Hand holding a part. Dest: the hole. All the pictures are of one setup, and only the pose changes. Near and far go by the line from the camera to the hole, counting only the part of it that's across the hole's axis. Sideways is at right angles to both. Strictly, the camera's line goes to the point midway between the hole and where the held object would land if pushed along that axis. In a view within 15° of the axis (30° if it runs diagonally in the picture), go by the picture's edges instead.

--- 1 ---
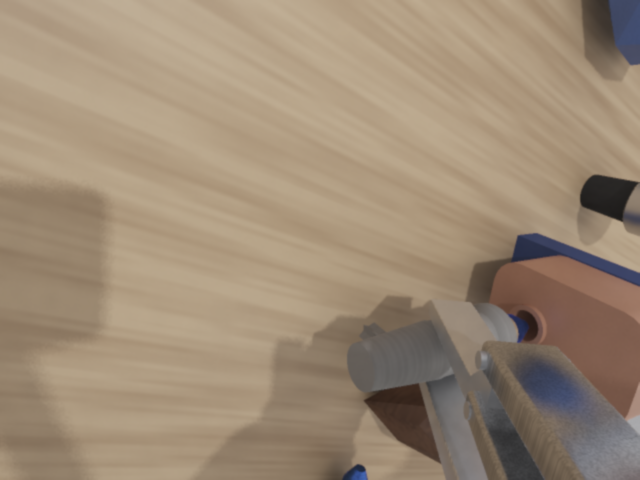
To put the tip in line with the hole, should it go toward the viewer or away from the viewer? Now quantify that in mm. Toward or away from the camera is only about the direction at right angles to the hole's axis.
0.0 mm
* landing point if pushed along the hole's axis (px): (524, 325)
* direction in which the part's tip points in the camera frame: [0.87, -0.09, 0.49]
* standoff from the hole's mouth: 0.9 mm

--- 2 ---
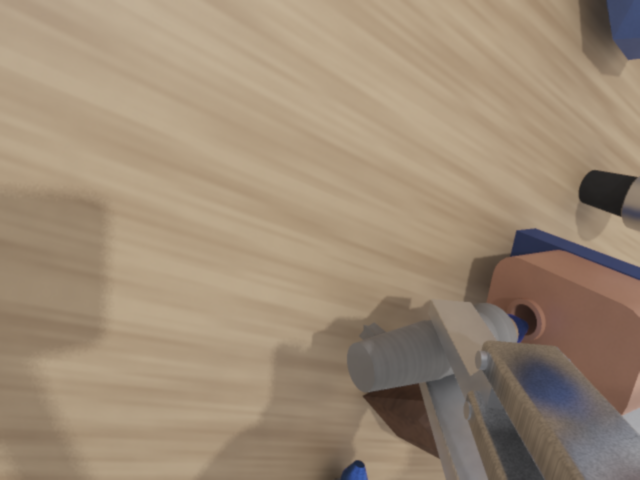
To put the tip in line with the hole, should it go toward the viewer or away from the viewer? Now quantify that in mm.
toward, 0.9 mm
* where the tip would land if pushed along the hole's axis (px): (523, 325)
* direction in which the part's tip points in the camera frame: [0.87, -0.09, 0.49]
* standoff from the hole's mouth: 0.4 mm

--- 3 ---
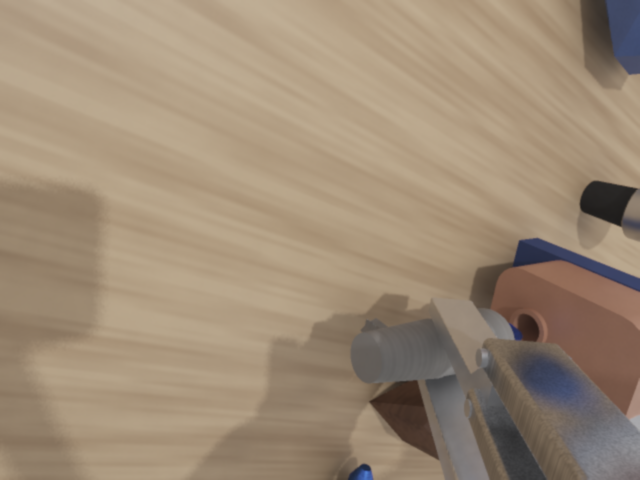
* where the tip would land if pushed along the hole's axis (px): (527, 332)
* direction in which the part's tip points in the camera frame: [0.83, 0.02, 0.55]
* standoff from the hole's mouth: 6.5 mm

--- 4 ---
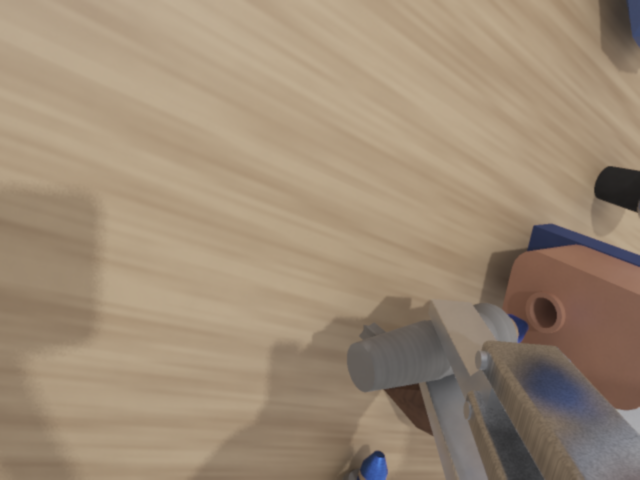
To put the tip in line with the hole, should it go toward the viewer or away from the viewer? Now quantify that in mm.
toward, 2.9 mm
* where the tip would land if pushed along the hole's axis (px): (540, 321)
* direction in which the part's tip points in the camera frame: [0.87, -0.09, 0.49]
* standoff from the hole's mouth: 10.8 mm

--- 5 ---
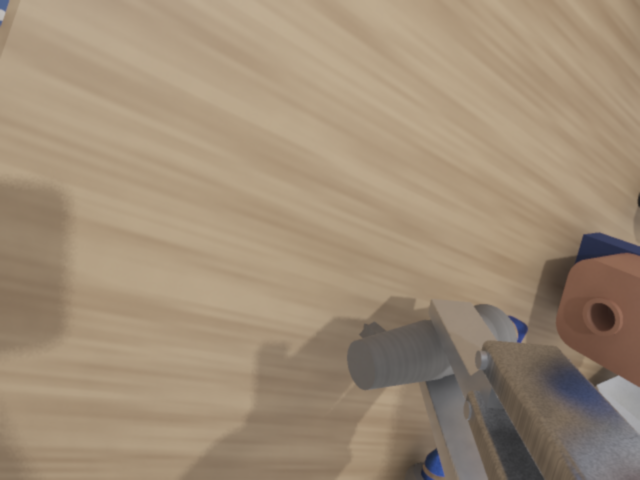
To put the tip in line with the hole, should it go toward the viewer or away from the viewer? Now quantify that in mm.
toward, 3.4 mm
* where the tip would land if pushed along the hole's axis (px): (590, 310)
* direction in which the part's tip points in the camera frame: [0.87, -0.06, 0.50]
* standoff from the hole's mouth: 47.3 mm

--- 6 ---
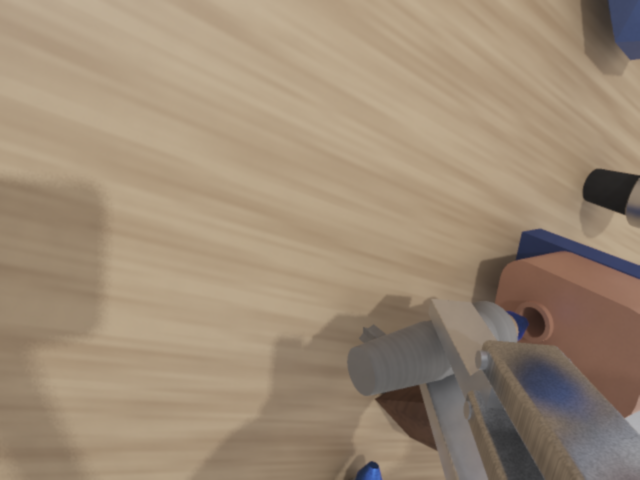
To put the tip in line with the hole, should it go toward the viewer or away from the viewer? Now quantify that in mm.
away, 1.6 mm
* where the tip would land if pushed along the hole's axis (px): (533, 319)
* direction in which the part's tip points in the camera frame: [0.87, -0.12, 0.49]
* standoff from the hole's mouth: 6.7 mm

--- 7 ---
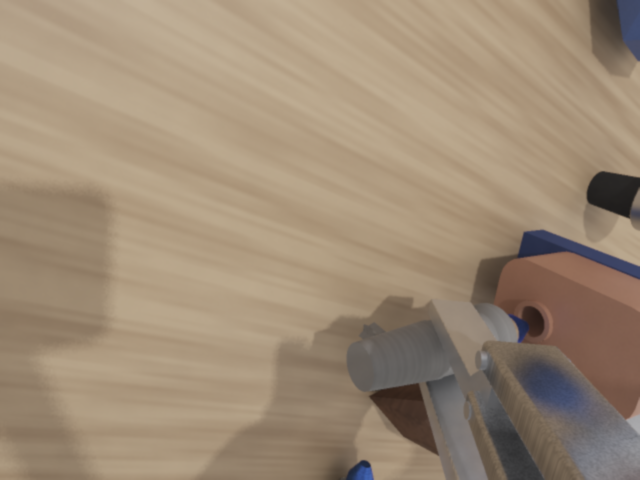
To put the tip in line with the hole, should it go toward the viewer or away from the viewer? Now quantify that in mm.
toward, 1.8 mm
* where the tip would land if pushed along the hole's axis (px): (528, 325)
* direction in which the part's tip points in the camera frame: [0.87, -0.08, 0.48]
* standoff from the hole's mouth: 2.9 mm
